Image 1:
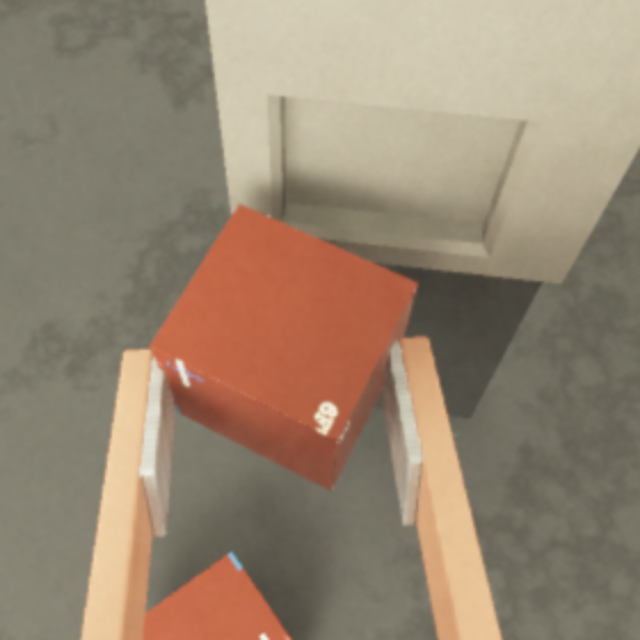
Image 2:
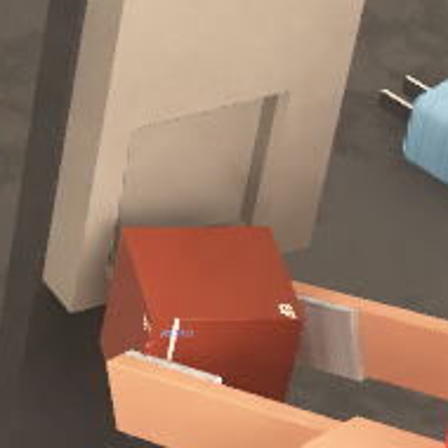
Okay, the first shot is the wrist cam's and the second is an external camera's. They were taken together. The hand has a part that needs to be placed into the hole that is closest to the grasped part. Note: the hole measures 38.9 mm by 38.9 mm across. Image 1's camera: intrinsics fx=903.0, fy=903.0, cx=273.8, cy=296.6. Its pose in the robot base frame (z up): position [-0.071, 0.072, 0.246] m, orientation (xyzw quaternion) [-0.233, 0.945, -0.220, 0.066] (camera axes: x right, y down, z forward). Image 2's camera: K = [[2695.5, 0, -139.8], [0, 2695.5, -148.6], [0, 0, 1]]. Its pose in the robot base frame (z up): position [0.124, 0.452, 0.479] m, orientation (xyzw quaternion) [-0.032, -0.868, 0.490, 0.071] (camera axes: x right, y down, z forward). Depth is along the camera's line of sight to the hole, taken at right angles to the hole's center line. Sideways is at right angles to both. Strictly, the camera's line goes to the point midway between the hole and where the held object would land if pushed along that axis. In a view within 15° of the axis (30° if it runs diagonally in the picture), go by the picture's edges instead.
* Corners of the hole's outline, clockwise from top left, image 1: (278, 103), (528, 128), (481, 252), (281, 229)
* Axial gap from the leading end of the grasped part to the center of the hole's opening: 13.2 mm
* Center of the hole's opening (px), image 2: (197, 185)
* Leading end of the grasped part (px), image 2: (183, 284)
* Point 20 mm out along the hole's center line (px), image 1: (380, 285)
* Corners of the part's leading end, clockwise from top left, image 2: (121, 227), (269, 226), (243, 339), (99, 341)
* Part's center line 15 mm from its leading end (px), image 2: (199, 330)
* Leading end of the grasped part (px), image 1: (324, 285)
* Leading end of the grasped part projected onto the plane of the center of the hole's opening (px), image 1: (332, 224)
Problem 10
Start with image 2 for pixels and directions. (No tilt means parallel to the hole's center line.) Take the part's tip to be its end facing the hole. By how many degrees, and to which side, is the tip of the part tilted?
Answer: 16° to the right
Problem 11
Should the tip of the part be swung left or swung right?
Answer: It should be swung left.
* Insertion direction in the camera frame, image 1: [0.14, -0.89, 0.44]
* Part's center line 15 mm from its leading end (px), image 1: (286, 352)
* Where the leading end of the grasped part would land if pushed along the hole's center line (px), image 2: (152, 248)
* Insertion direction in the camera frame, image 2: [-0.45, -0.49, 0.74]
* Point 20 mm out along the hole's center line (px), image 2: (247, 238)
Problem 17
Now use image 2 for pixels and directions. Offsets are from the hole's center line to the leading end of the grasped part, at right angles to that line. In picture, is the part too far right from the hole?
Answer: No
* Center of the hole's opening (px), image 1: (390, 185)
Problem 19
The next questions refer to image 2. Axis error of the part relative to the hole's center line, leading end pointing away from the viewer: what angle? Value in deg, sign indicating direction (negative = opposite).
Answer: 12
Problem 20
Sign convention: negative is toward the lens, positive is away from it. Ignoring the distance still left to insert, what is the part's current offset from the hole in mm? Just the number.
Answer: 5.7
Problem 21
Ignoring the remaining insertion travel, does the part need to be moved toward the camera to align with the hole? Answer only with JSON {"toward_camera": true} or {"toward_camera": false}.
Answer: {"toward_camera": true}
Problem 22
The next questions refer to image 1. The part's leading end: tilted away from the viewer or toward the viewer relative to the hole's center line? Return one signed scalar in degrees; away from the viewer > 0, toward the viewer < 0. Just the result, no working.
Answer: -1
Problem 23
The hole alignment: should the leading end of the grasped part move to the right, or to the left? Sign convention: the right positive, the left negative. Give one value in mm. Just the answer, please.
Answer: 9.6
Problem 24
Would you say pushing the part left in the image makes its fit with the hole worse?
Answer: Yes
